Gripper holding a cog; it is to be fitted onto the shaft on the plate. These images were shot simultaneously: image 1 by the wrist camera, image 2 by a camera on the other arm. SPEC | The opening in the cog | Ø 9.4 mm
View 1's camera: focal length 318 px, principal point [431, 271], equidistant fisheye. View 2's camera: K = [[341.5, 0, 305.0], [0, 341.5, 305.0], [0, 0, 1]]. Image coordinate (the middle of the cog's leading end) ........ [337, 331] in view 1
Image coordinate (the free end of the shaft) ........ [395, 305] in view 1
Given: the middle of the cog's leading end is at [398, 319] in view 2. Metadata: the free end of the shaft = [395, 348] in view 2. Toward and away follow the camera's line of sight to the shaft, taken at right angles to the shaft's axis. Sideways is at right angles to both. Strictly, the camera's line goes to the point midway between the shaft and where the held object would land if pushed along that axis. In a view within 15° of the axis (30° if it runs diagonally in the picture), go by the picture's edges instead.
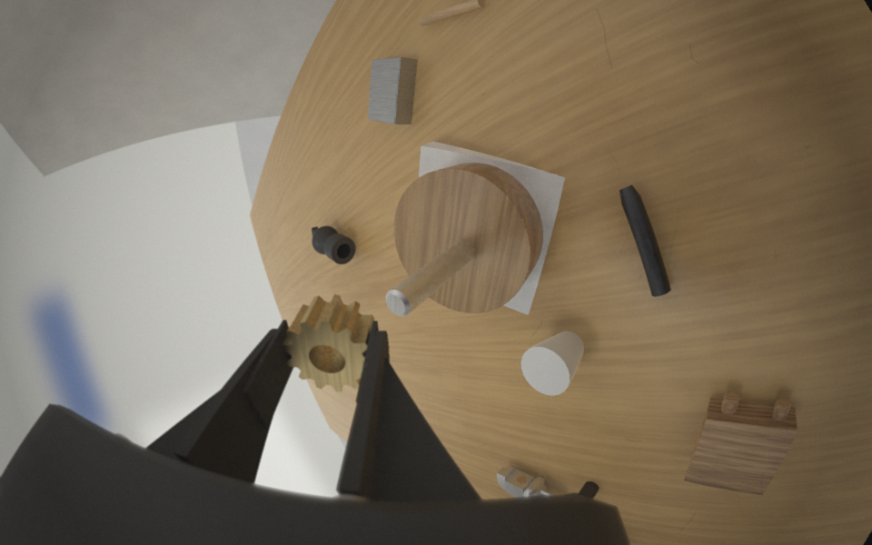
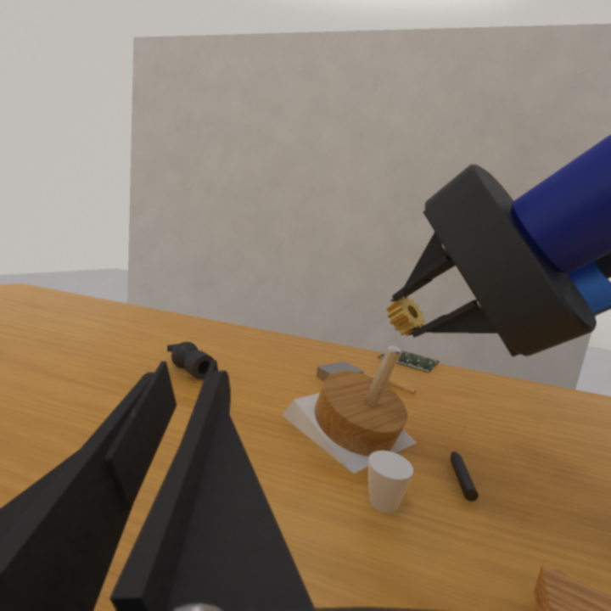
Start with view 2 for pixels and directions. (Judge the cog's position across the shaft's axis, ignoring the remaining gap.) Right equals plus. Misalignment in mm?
-6 mm
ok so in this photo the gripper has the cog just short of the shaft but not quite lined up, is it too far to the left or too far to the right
too far to the left
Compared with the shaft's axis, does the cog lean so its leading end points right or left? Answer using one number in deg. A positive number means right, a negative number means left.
-30
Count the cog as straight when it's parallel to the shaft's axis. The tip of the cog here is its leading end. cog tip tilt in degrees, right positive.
-30
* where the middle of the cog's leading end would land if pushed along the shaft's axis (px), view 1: [379, 300]
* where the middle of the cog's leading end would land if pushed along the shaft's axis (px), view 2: [388, 343]
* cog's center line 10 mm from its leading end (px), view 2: [411, 312]
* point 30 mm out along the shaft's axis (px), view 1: [321, 362]
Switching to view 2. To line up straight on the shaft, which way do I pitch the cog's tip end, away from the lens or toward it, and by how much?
Toward the lens, 14°
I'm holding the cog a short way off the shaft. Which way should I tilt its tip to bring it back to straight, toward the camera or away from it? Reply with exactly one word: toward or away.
toward
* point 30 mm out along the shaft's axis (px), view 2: [414, 309]
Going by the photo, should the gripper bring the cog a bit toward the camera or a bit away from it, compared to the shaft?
A bit toward the camera, 2 mm.
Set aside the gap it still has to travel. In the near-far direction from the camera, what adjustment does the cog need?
Move it nearer the camera.
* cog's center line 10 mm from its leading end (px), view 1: [328, 355]
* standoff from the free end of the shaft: 19 mm
